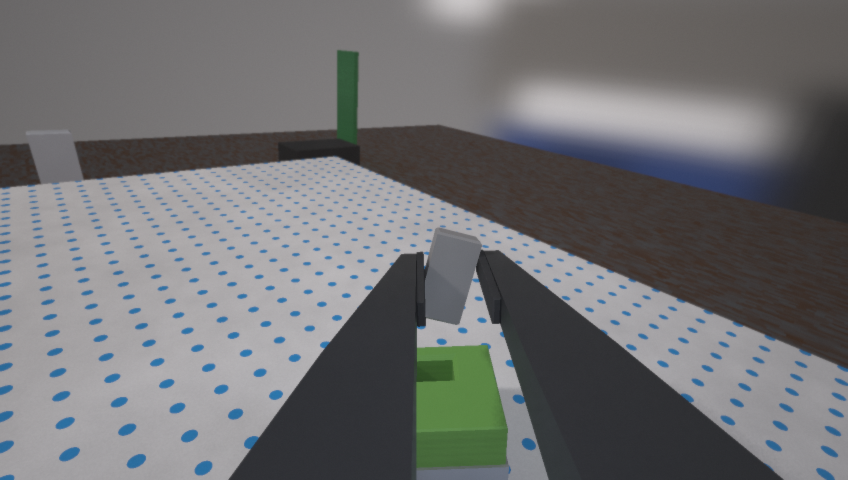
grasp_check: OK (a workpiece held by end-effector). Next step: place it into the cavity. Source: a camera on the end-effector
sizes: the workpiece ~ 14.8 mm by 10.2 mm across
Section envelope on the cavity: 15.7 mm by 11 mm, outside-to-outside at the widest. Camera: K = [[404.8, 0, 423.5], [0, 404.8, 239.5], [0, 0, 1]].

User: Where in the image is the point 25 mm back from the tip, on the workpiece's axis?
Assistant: [455, 246]

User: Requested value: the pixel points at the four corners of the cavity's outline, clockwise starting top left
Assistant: [411, 358], [452, 356], [454, 377], [411, 378]

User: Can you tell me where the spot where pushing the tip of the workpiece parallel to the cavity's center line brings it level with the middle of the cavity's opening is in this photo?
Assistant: [437, 369]

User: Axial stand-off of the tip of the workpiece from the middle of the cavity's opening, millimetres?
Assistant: 24 mm

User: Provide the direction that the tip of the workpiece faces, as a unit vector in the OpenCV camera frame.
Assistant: [-0.25, 0.95, 0.18]

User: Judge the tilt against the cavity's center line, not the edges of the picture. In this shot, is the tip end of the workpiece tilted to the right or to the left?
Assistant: It's tilted to the left.

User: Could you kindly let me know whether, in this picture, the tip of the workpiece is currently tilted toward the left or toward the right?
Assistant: The tip is tilted toward the left.

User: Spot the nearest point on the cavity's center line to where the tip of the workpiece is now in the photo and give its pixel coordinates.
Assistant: [430, 313]

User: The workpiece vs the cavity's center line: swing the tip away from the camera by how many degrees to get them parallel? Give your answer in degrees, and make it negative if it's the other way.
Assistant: 13.4

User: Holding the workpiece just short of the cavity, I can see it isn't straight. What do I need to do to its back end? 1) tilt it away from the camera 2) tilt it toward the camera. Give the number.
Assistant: 2

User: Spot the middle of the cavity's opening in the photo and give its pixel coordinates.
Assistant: [432, 367]

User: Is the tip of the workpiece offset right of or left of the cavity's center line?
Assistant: right

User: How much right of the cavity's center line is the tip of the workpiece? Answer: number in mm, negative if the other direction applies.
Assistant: 2

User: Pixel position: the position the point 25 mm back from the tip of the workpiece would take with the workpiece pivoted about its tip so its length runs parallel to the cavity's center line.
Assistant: [434, 249]

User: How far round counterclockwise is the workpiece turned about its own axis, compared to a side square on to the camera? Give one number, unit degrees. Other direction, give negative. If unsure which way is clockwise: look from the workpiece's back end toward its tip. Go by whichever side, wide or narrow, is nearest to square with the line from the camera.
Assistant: 9.5

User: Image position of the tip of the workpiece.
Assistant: [436, 315]

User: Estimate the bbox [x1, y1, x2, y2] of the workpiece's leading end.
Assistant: [417, 306, 456, 325]
